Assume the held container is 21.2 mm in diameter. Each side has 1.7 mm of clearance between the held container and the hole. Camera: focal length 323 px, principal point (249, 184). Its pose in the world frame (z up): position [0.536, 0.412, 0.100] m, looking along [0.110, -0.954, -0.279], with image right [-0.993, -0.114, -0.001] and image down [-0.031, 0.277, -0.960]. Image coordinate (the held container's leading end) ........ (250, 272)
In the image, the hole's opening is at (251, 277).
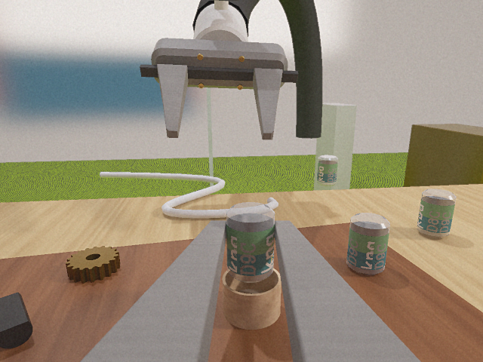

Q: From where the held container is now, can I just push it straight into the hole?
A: Yes. It's lined up and straight, so guide it straight in.

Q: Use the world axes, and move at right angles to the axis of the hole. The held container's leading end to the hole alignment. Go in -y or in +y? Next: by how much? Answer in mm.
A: +y, 0.3 mm

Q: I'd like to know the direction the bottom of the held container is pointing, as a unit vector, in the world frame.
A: [0.01, 0.00, -1.00]

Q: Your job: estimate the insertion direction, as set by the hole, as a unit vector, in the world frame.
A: [0.00, 0.00, -1.00]

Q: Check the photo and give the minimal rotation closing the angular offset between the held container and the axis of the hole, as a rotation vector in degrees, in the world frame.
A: [0, 0, 0]
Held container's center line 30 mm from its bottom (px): (250, 211)
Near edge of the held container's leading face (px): (250, 282)
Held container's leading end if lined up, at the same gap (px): (251, 272)
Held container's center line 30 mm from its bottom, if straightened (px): (250, 211)
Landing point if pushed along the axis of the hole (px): (250, 277)
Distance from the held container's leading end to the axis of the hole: 0.9 mm
